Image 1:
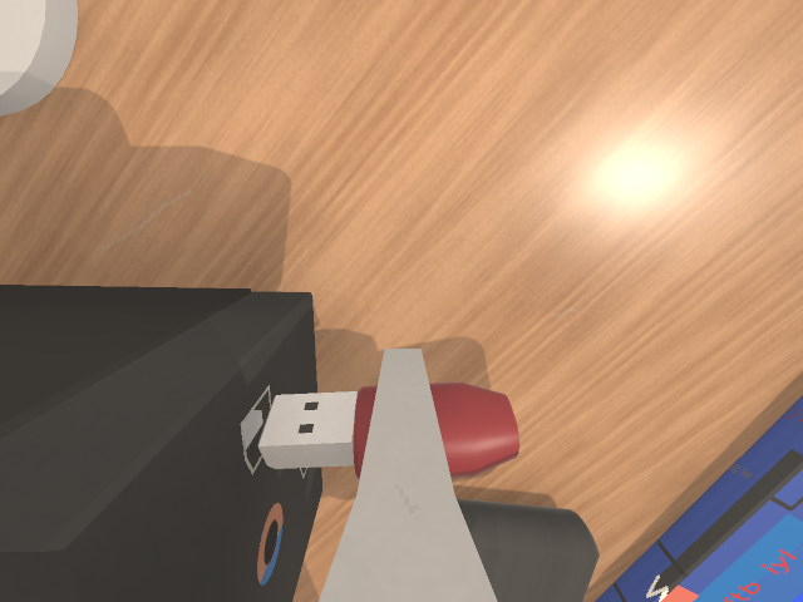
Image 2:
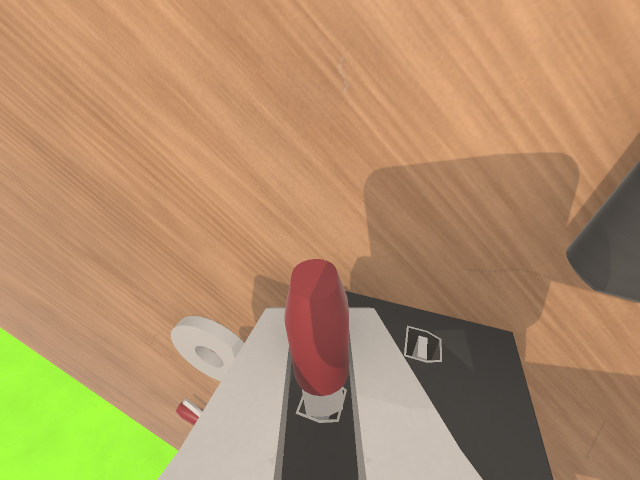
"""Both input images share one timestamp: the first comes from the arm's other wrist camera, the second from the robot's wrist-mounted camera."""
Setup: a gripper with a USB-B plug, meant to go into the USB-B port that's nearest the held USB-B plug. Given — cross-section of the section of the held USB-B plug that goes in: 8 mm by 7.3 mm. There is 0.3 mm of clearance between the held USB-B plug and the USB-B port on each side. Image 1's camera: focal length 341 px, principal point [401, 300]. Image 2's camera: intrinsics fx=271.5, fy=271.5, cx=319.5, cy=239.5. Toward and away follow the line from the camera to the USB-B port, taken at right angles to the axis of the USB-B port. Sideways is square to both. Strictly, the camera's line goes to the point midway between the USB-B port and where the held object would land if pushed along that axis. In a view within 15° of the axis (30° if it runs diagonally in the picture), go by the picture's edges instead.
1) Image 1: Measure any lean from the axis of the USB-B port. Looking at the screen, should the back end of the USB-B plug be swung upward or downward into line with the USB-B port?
downward

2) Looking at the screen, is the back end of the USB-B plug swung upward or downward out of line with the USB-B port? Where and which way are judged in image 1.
upward

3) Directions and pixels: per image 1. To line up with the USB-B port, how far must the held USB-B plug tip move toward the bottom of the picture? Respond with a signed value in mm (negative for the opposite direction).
-0.6

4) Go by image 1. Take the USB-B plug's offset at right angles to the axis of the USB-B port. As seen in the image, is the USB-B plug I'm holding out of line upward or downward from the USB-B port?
downward

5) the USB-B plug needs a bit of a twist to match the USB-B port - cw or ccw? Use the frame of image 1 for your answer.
cw

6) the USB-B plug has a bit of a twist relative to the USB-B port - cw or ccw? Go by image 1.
ccw

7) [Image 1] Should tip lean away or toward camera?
toward

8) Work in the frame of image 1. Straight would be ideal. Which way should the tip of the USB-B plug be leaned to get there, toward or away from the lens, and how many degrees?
Toward the lens, 2°
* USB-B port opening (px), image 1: [259, 430]
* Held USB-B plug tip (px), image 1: [272, 435]
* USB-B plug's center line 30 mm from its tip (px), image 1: [488, 425]
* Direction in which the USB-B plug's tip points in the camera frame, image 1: [-1.00, 0.05, 0.00]
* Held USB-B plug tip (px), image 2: [324, 396]
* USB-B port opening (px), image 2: [323, 398]
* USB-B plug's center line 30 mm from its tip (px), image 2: [315, 291]
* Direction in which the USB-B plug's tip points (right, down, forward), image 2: [0.06, 0.84, 0.55]
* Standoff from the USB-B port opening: 2.0 mm
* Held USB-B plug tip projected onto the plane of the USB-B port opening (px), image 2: [324, 400]
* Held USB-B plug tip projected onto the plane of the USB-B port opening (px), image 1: [258, 435]
